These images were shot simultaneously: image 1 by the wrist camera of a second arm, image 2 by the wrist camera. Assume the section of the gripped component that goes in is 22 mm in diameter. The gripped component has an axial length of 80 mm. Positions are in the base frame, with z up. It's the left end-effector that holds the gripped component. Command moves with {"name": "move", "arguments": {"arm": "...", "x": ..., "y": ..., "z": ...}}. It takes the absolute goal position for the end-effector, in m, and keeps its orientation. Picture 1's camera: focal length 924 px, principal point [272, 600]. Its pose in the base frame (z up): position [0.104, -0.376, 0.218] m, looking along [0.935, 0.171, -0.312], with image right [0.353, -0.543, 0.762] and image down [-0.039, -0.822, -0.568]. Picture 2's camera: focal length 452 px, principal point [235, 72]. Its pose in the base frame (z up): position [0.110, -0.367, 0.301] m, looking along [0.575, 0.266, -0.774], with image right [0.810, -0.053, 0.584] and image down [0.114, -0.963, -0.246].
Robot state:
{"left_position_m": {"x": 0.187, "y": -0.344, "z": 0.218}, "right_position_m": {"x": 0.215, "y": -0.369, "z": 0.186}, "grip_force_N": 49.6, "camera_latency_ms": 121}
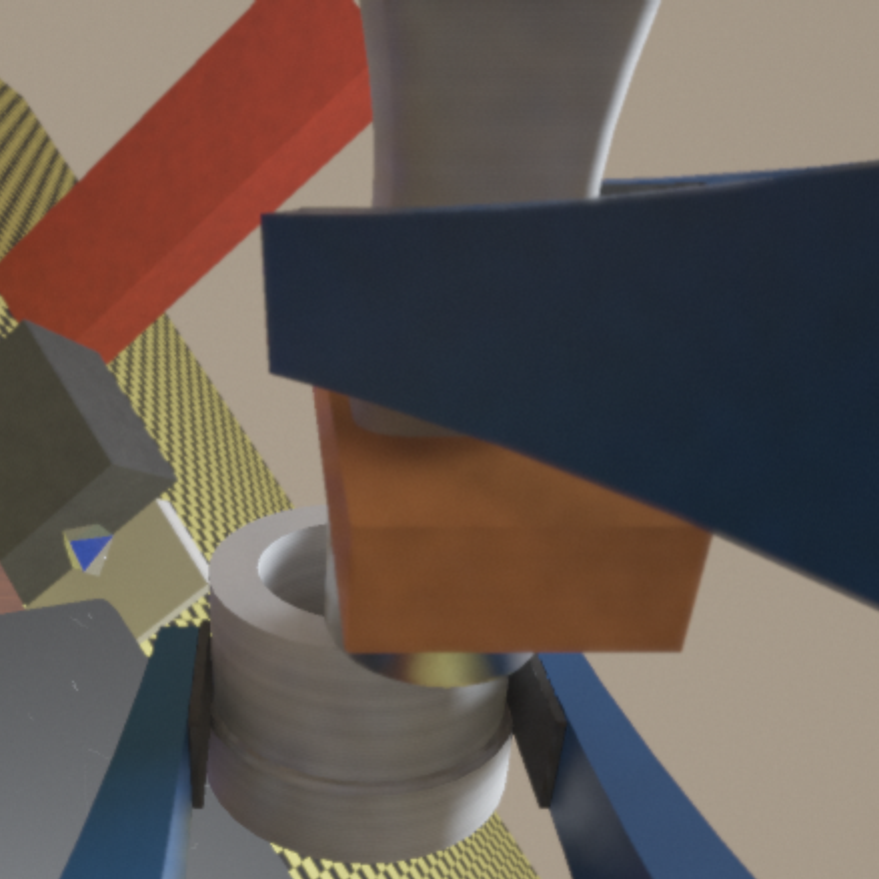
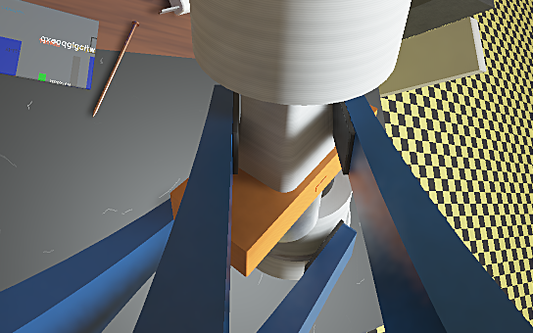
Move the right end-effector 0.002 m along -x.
{"name": "move", "arguments": {"arm": "right", "x": 0.213, "y": -0.369, "z": 0.186}}
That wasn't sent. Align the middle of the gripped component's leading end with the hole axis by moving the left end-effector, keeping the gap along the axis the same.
{"name": "move", "arguments": {"arm": "left", "x": 0.198, "y": -0.332, "z": 0.214}}
